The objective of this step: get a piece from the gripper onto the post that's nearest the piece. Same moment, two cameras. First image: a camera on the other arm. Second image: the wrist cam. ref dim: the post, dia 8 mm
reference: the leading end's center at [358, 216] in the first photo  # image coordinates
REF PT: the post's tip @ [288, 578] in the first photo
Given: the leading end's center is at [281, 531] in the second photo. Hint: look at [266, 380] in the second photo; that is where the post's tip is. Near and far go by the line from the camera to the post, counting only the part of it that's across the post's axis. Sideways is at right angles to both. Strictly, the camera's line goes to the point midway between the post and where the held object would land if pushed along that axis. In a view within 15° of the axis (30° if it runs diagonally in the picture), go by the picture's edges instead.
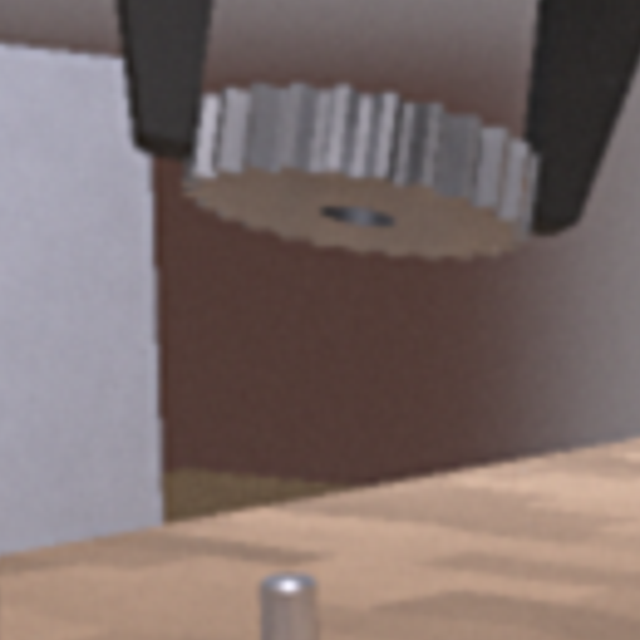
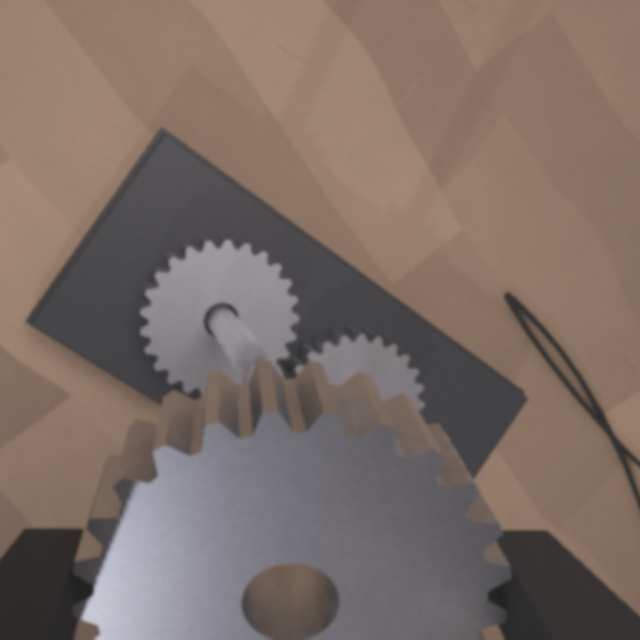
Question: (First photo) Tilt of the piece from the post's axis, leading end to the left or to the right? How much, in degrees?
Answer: Left, 8.1°
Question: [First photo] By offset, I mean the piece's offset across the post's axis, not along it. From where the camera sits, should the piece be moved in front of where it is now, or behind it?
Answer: in front
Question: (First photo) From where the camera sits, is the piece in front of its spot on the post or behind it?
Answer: behind
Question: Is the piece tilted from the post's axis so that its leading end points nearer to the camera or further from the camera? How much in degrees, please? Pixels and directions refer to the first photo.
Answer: Nearer, 12.0°
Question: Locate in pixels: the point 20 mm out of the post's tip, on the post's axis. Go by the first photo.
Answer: [285, 432]
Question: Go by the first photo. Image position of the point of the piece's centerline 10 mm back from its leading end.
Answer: [367, 143]
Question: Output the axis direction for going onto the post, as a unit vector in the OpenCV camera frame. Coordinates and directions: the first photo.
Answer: [-0.01, 0.99, 0.17]
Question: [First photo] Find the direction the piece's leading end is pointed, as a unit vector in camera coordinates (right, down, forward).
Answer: [-0.12, 0.99, -0.05]
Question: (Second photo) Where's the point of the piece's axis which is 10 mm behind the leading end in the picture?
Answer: [290, 600]
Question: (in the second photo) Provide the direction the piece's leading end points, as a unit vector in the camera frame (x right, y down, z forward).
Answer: [0.00, -0.27, 0.96]
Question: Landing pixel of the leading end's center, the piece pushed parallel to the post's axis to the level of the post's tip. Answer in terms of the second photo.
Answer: [215, 390]
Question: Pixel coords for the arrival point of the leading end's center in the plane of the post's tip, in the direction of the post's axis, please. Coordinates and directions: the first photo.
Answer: [362, 572]
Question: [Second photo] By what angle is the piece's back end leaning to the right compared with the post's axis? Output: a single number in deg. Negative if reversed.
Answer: -14.0
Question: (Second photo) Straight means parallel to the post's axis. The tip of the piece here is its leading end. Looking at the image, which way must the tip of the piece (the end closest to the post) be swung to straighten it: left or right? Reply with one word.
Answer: left
